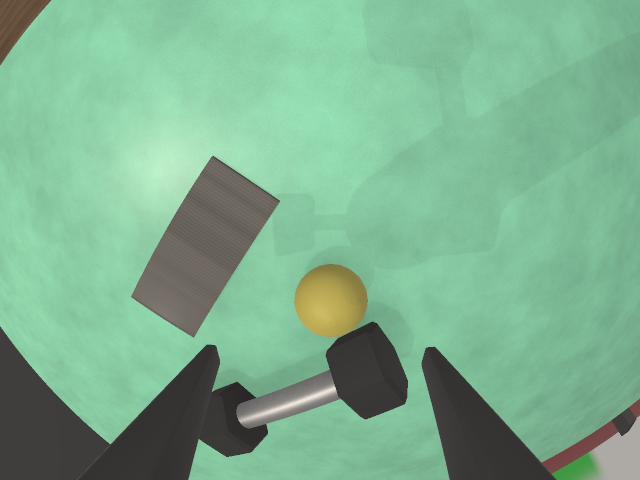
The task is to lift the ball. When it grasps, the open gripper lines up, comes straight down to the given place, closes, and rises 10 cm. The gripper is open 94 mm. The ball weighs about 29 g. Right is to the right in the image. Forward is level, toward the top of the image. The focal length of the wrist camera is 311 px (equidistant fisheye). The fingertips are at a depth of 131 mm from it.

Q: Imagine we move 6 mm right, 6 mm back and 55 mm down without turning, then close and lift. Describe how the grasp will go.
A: It's held firmly, and lifts cleanly.

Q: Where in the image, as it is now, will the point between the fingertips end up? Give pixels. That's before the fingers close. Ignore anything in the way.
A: (332, 300)

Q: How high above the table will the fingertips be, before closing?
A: 28 mm
